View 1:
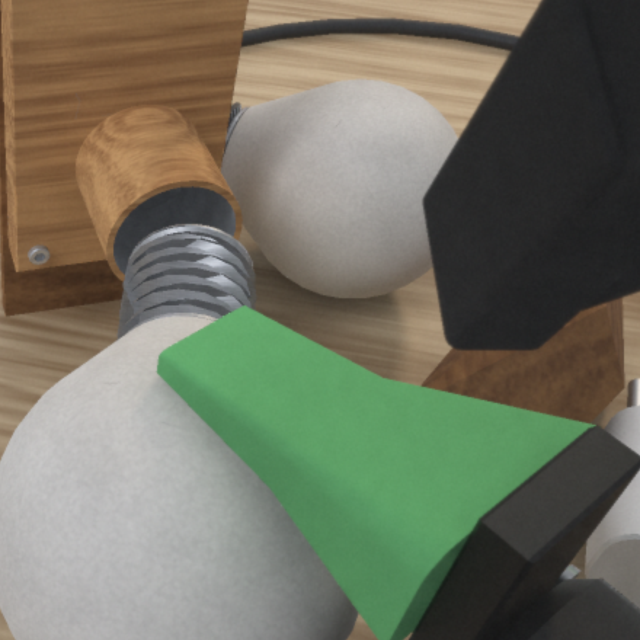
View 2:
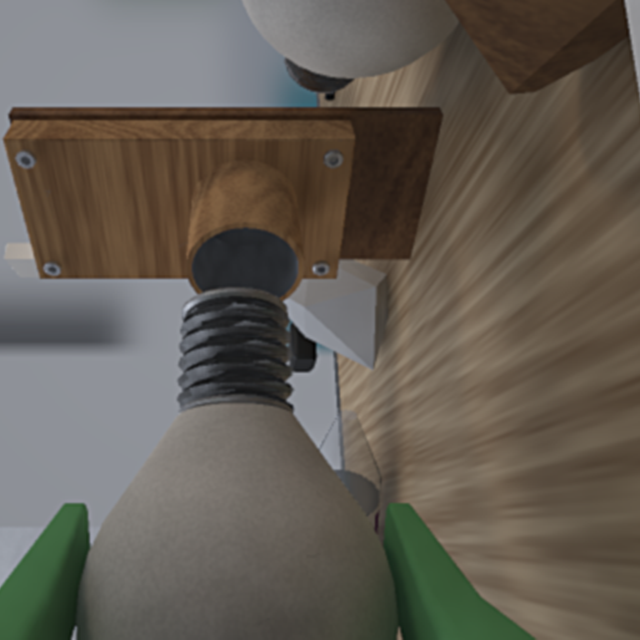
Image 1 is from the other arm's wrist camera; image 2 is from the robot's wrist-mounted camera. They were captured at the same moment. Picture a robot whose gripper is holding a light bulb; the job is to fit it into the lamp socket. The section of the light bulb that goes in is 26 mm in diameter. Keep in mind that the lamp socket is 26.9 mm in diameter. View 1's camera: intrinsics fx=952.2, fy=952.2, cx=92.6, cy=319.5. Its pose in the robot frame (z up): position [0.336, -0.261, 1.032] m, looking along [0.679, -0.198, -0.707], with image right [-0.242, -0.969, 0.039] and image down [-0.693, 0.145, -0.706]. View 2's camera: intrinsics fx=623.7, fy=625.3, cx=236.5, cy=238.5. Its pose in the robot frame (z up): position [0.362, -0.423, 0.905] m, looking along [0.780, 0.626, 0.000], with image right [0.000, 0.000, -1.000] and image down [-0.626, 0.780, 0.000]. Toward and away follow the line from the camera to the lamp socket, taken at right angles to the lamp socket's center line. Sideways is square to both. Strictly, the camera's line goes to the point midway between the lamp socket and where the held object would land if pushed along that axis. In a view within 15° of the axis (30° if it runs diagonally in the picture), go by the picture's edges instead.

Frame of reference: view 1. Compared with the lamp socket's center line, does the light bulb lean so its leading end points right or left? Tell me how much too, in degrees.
Right, 19 deg

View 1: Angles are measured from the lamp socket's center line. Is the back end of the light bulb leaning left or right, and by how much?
Left, 19°

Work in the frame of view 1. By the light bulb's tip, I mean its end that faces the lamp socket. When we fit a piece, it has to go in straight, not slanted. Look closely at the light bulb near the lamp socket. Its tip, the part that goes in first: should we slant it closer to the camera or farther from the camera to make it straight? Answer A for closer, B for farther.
A

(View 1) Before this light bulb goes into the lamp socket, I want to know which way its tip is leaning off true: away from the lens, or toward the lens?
Away from the lens

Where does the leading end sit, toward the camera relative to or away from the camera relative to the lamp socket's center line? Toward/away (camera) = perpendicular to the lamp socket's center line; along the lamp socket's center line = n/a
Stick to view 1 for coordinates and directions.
Toward
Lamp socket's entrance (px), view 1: x=175, y=238
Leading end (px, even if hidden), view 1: x=190, y=270
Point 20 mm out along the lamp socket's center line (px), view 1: x=205, y=303
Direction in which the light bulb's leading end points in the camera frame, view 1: [0.11, -0.71, 0.70]
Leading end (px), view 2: x=234, y=309
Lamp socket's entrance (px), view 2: x=245, y=269
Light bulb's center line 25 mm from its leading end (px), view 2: x=235, y=416
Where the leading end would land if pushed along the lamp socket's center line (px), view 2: x=235, y=273
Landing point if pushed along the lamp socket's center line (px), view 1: x=170, y=229

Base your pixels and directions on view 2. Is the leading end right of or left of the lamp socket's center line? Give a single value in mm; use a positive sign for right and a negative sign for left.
-2.5

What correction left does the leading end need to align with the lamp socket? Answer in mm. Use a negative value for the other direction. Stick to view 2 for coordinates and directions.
-2.5
